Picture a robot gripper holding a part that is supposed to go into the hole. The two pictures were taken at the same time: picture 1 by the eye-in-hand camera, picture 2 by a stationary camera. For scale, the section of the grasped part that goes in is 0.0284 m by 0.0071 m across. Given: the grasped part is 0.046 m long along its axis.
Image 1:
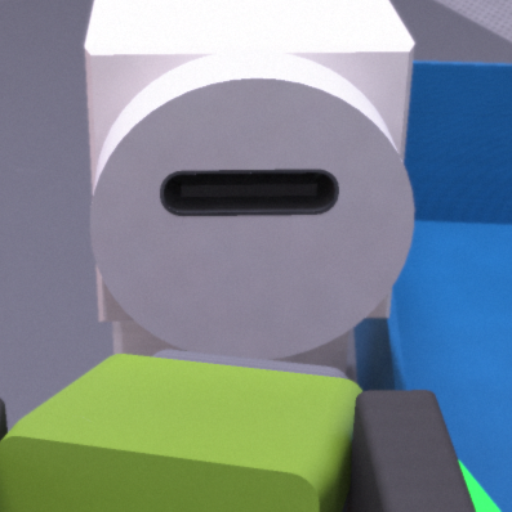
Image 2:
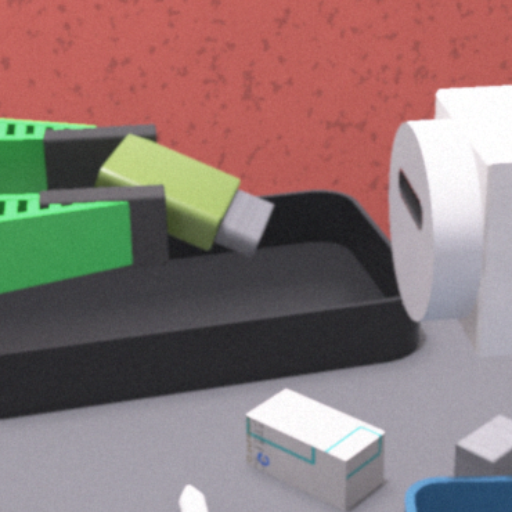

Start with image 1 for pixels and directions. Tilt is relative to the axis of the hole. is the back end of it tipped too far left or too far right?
left
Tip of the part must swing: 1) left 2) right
1
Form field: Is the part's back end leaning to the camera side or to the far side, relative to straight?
The back end leans 24° to the camera side.
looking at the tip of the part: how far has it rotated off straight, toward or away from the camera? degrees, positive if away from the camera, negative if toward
+24°
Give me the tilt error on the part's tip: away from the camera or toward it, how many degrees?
Away from the camera, 24°
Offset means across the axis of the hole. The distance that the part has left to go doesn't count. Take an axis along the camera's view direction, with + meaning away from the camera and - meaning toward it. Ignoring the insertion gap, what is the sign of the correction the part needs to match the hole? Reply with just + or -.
-
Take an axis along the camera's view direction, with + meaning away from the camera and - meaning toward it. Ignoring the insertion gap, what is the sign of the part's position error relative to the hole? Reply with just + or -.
+
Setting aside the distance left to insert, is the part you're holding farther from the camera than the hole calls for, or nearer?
Farther
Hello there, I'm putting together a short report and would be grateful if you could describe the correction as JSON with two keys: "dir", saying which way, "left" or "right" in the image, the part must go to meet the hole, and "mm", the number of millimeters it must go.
{"dir": "right", "mm": 3.7}
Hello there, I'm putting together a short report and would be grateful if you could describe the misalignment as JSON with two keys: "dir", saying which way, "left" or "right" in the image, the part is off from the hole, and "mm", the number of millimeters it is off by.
{"dir": "left", "mm": 3.7}
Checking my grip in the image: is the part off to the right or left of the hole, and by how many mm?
Left, 3.7 mm
